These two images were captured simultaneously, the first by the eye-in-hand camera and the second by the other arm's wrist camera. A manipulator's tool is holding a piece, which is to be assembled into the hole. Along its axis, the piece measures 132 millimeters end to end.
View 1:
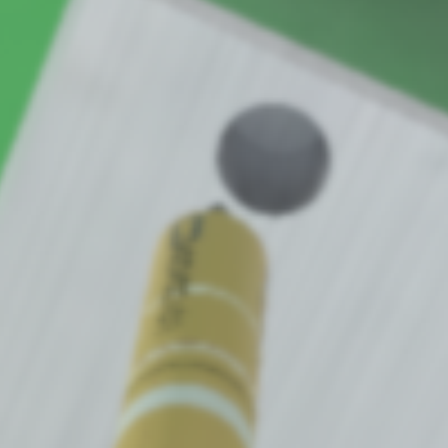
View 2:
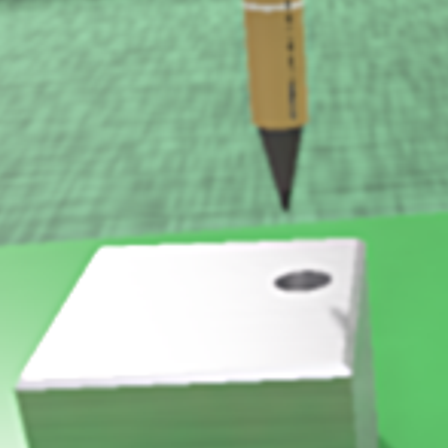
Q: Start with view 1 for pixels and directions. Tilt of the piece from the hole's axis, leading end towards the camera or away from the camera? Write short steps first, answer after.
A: If it were straight, the piece would be seen about 20° from end-on
It's seen about 18° from end-on
Its tail end leans 20 - 18 = 2° towards the camera, so its leading end points away from the camera
So: Away
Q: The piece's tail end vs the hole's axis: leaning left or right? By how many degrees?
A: 1° right
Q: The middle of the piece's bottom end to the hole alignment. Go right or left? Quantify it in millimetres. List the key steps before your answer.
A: Leading end at x=218, y=207, hole at x=273, y=160
Gap along the axis ≈ 13.8 mm
Pushed straight in, it lands at x=226, y=163
Its miss has a component of 46.0 px left
Scale that way ≈ 9.26 px/mm
Offset = 46.0 / 9.26 = 5.0 mm
So: 5.0 mm right
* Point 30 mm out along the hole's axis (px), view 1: x=260, y=260
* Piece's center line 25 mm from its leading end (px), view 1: x=207, y=288
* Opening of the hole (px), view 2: x=302, y=281
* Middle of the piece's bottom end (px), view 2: x=285, y=211
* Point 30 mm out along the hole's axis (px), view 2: x=288, y=138
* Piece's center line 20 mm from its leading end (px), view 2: x=279, y=113
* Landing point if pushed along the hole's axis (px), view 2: x=292, y=273
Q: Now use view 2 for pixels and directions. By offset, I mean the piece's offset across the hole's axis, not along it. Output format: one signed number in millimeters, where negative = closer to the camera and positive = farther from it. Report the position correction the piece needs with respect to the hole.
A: -4.7
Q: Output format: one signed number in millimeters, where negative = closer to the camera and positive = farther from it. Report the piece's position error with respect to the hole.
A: 4.7
